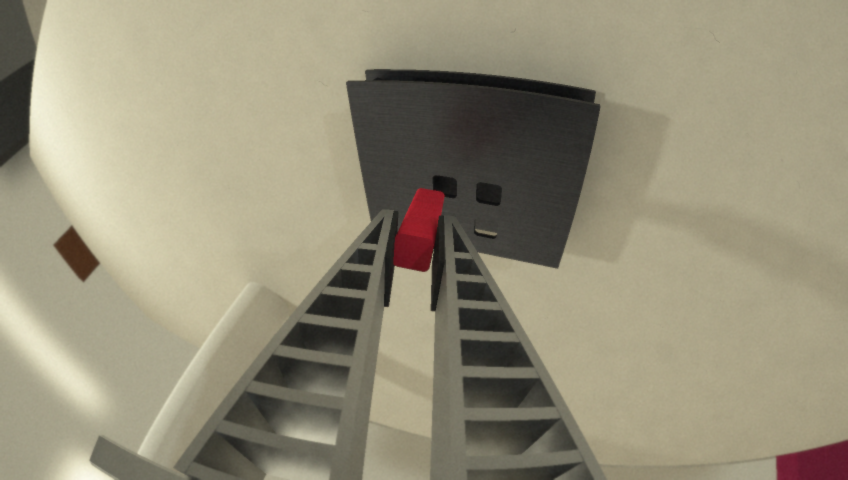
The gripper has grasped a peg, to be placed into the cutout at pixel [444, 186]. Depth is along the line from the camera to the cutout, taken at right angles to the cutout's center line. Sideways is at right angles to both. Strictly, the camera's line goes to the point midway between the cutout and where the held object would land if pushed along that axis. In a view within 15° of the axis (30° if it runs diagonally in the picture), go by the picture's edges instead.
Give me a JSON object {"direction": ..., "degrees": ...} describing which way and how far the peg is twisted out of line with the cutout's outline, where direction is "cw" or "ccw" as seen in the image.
{"direction": "cw", "degrees": 7.5}
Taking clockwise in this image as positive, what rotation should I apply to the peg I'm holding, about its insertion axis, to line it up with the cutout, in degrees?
-7.5°
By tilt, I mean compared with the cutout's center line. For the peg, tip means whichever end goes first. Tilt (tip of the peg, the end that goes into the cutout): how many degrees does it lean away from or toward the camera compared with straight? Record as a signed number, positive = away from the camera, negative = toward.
21.0°
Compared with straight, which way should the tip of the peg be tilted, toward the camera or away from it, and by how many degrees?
Toward the camera, 21.0°
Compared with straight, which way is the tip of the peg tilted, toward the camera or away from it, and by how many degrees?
Away from the camera, 21.0°
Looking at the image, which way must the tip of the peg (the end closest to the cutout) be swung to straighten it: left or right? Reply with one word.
right
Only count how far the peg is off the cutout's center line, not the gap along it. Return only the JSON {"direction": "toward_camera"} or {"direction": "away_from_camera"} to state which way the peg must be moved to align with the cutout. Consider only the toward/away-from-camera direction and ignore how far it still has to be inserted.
{"direction": "away_from_camera"}
